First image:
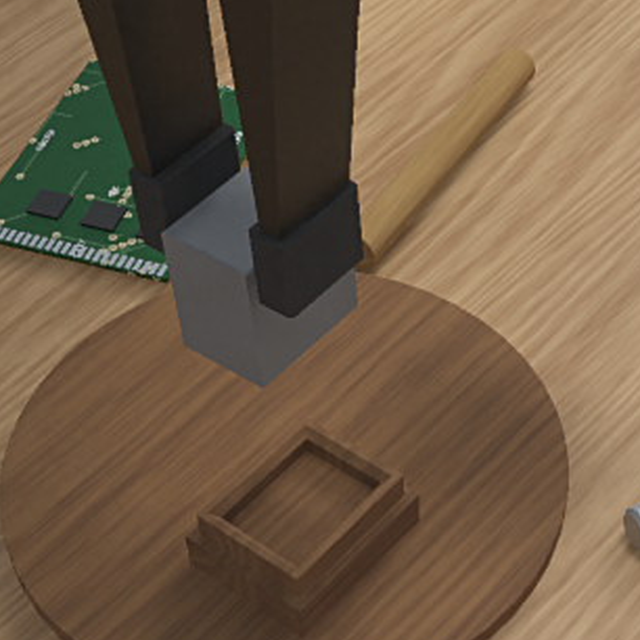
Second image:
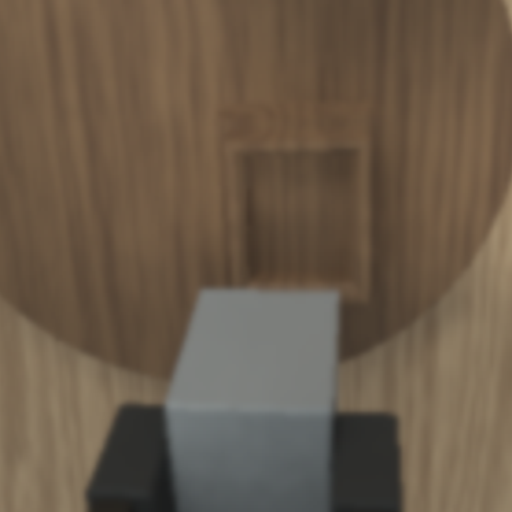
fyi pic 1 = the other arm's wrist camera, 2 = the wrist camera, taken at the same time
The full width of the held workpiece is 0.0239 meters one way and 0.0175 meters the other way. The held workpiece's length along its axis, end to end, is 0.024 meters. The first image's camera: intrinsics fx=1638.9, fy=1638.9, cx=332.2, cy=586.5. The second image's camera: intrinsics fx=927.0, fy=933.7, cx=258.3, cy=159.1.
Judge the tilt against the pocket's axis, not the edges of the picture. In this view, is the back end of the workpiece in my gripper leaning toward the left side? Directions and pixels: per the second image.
Yes
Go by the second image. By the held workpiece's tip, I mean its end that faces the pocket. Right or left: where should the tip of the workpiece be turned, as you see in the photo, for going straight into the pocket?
left
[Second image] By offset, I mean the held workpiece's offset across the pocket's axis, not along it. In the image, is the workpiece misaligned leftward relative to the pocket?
Yes
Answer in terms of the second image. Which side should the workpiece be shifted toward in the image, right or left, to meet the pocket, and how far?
Right, 2.7 mm
